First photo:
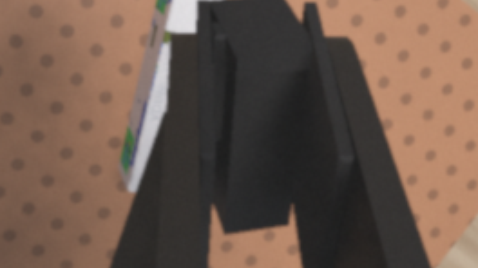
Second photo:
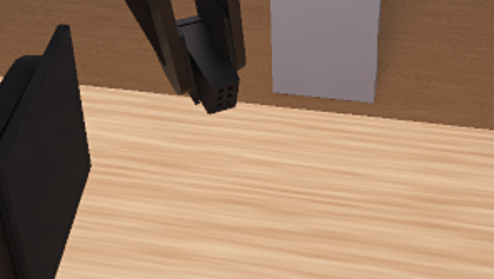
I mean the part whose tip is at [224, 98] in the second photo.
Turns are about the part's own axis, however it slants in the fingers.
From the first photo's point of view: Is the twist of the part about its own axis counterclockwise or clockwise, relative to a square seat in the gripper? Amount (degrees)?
13° counterclockwise

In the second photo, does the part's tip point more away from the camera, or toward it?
Toward

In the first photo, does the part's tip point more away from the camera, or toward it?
Away
